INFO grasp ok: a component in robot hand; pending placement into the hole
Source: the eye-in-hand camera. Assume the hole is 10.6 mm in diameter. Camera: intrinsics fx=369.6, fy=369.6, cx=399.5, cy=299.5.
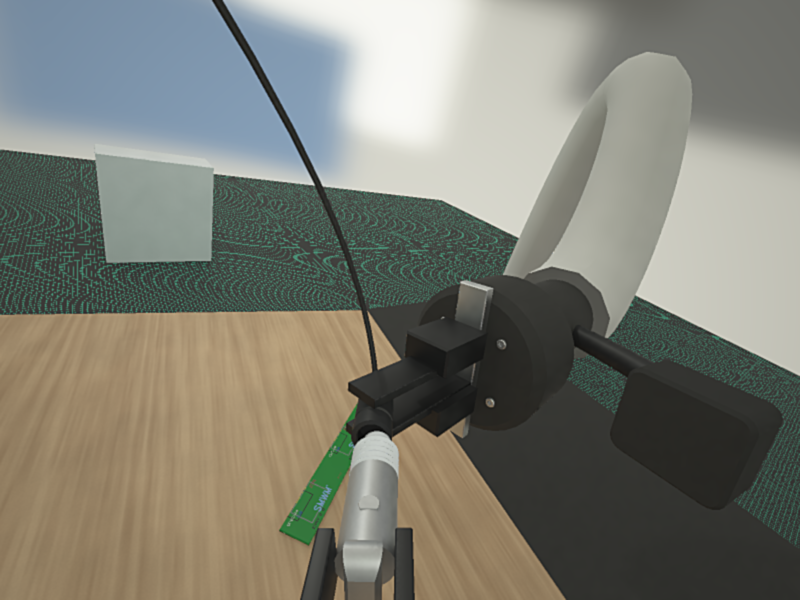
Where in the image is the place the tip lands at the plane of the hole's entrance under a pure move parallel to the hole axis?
(377, 439)
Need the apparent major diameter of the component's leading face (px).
27 px
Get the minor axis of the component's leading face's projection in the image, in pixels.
22 px
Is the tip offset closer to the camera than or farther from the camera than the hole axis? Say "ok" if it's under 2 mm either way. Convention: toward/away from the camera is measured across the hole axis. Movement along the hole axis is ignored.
ok
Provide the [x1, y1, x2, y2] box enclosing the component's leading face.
[363, 431, 390, 453]
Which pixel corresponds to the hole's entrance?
(371, 437)
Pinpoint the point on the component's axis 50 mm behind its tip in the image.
(363, 586)
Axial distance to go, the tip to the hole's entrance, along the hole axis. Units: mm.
2 mm
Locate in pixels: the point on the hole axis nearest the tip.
(371, 440)
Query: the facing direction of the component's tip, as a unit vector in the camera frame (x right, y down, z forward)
[0.01, -0.32, 0.95]
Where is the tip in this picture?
(377, 442)
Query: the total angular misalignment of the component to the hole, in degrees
0 deg
